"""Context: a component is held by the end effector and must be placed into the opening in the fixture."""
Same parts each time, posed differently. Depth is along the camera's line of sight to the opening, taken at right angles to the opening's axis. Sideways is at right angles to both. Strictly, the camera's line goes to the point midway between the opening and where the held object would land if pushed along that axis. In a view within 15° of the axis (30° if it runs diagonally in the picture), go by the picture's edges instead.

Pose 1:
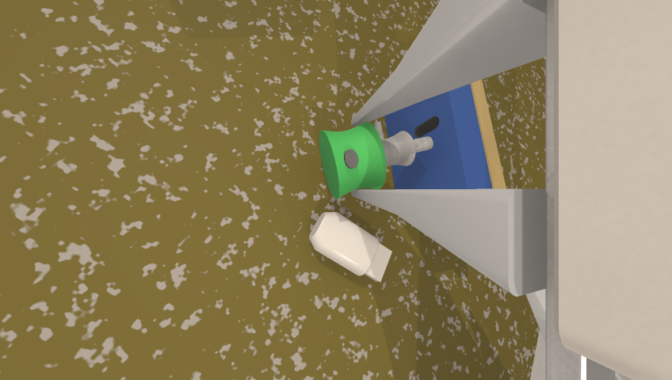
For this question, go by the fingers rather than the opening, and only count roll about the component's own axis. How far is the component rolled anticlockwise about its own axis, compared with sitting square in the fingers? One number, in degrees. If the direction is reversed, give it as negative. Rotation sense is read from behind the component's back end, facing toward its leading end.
-2
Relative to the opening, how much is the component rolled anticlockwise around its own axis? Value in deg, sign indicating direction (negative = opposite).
-12
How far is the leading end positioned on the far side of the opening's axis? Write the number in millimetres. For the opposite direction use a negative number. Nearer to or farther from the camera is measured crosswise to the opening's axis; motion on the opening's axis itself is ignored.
-5
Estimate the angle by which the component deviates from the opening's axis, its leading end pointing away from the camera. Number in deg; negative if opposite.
-10
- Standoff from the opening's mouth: 4 mm

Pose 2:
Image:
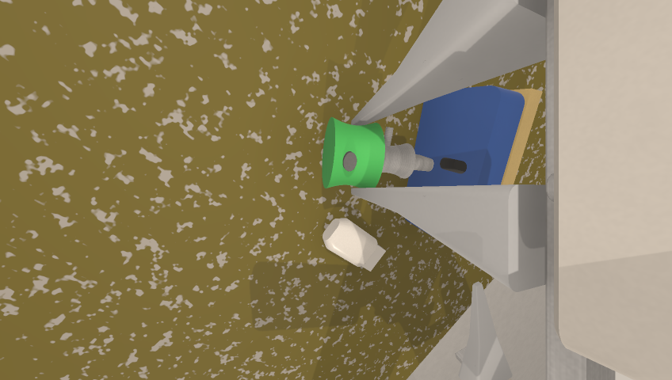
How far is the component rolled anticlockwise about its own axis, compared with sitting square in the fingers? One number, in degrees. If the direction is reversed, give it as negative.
-17
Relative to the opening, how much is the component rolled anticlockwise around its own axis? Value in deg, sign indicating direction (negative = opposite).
-1
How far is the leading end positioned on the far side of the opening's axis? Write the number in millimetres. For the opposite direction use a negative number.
2
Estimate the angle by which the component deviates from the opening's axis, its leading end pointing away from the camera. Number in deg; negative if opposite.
-13
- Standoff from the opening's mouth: 19 mm

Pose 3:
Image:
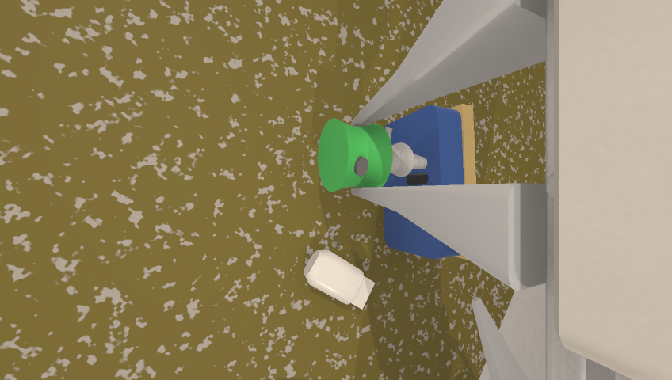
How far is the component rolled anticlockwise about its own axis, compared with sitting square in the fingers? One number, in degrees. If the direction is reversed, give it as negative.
-21
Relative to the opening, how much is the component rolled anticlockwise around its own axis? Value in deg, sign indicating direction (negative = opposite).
-24
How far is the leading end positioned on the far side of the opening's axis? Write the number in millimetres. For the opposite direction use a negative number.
-3
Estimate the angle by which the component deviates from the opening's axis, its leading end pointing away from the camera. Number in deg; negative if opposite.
-2
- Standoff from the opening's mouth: 4 mm

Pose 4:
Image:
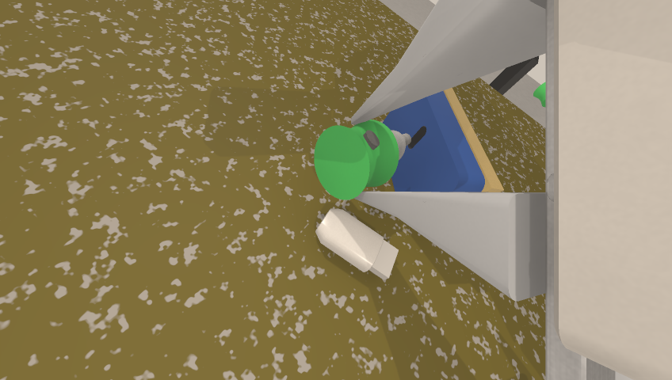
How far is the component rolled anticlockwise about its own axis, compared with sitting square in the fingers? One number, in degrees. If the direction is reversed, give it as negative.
27
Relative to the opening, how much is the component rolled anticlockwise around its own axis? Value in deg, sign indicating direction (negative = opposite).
-5
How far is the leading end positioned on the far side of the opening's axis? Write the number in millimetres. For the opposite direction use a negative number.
-3
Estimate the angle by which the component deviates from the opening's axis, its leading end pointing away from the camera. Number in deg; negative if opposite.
27
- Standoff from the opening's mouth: 13 mm

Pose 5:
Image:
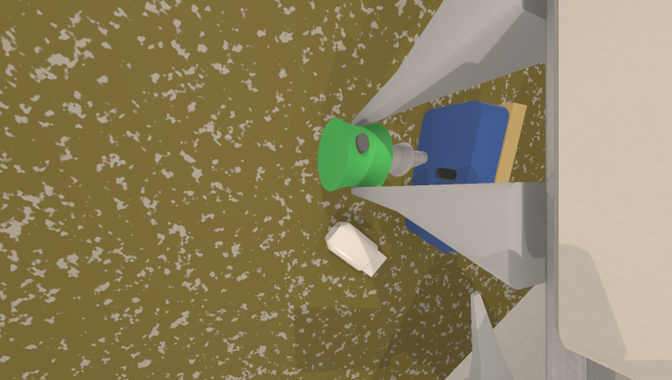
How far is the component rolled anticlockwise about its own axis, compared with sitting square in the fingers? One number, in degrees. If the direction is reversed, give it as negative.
11
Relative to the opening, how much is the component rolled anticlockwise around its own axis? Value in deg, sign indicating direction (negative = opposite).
22
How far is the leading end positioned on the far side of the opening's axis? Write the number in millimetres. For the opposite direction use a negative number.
0
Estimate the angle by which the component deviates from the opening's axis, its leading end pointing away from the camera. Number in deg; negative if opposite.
8
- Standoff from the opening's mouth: 22 mm

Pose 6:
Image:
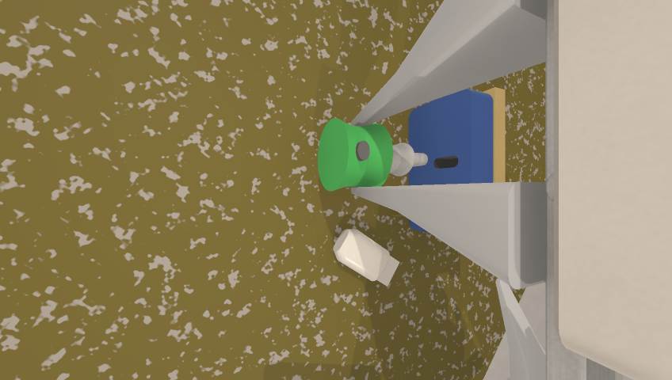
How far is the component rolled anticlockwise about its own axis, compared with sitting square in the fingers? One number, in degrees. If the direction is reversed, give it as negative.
0
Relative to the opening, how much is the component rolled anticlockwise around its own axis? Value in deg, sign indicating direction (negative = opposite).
0
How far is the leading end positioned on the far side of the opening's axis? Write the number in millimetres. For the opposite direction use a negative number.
0
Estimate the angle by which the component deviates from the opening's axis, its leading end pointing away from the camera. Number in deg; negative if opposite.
0
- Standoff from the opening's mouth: 23 mm

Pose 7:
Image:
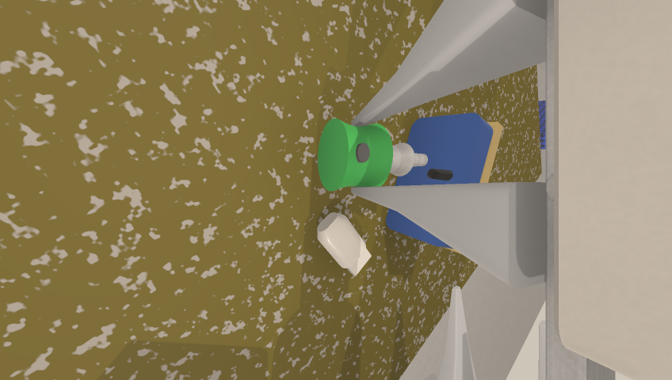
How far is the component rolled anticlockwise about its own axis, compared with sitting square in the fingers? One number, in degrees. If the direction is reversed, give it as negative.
-3
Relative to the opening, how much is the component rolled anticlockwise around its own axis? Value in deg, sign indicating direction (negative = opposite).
5
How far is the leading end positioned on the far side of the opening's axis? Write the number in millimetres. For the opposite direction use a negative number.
-3
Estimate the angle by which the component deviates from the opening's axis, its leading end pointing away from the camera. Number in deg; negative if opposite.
-7
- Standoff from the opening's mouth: 31 mm

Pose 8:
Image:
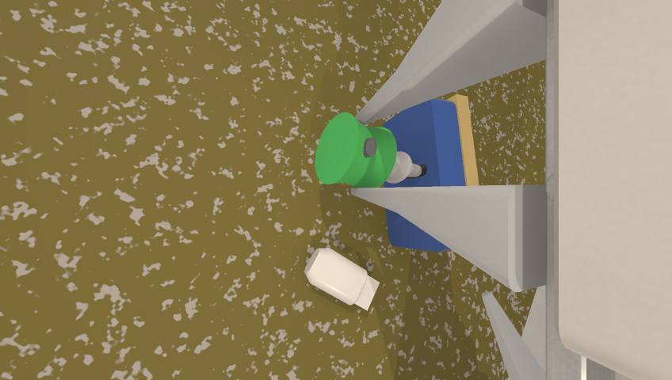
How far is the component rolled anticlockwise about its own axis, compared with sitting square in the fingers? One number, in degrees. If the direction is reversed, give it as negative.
-1
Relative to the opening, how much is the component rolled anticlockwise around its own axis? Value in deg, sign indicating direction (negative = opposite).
-8
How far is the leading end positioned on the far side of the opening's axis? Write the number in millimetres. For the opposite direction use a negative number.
2
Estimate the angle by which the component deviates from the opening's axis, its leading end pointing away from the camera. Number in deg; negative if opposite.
8
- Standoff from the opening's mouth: 3 mm
